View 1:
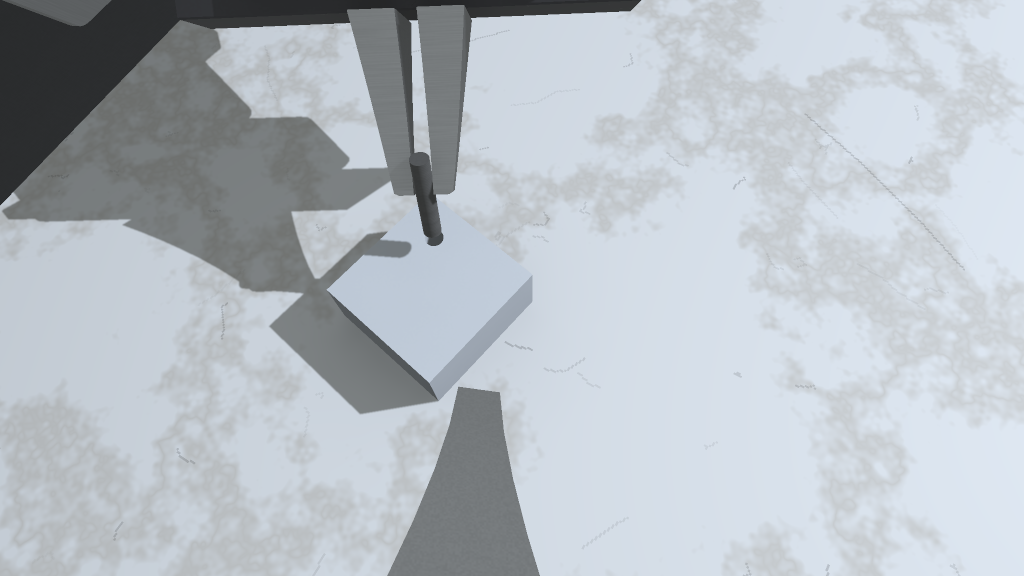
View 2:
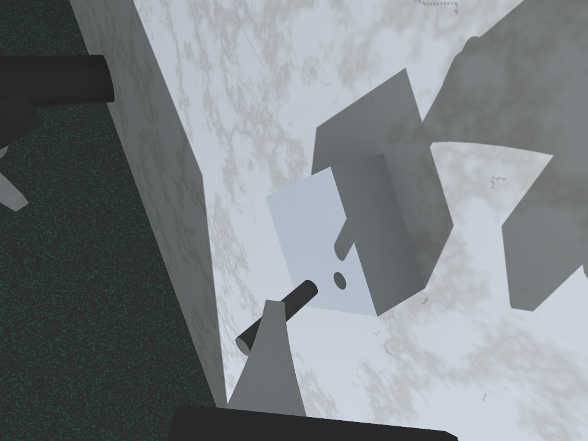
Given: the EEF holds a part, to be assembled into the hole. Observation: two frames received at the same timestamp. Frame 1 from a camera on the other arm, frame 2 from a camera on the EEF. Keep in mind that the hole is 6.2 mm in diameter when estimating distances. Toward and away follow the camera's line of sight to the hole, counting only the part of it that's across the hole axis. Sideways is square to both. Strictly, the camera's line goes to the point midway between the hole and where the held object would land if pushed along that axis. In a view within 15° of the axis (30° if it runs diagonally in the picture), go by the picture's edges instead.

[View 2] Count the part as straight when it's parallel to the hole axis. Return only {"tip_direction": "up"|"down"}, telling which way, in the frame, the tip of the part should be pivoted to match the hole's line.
{"tip_direction": "down"}
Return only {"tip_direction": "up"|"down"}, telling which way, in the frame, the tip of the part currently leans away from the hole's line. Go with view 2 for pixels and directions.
{"tip_direction": "up"}
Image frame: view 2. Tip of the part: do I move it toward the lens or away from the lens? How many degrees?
Toward the lens, 7°
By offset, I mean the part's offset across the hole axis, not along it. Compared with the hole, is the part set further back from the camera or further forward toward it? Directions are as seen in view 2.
Further back
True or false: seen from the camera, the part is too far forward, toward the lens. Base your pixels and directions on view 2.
False
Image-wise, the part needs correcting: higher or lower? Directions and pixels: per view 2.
Lower
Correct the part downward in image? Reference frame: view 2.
Yes
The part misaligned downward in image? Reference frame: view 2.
No
